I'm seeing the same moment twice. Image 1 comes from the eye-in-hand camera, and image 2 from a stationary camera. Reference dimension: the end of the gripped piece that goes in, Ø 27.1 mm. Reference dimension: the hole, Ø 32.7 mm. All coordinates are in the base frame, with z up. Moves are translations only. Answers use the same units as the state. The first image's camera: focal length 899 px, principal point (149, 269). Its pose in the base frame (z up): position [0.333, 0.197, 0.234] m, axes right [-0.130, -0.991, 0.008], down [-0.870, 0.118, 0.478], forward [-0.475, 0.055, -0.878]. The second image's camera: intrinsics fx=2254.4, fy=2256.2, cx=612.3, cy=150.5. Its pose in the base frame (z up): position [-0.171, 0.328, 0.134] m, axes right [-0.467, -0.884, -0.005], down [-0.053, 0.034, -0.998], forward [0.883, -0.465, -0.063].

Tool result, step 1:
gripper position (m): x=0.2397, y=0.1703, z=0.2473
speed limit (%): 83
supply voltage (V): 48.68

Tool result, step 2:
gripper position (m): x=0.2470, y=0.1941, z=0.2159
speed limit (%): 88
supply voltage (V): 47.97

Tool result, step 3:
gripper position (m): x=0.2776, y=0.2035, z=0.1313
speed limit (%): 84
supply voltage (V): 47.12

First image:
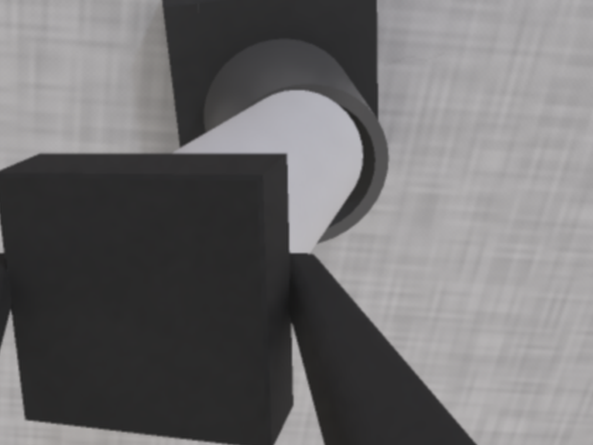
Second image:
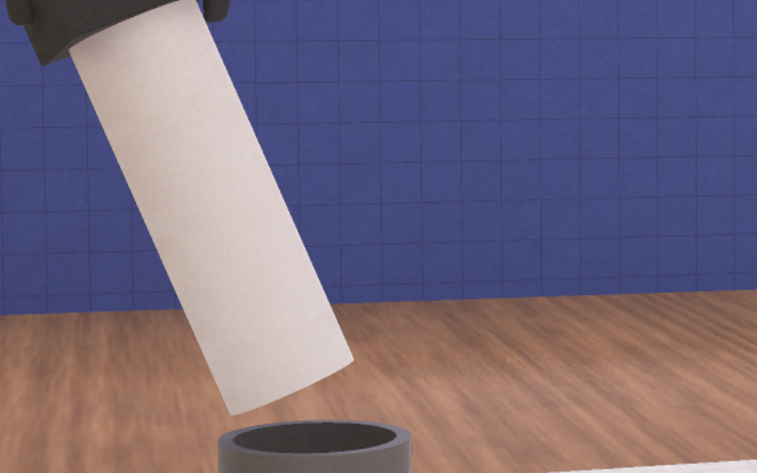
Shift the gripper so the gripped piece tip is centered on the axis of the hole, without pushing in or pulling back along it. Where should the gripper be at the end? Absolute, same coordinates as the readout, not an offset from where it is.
x=0.2705, y=0.2014, z=0.1313
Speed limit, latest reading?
84%
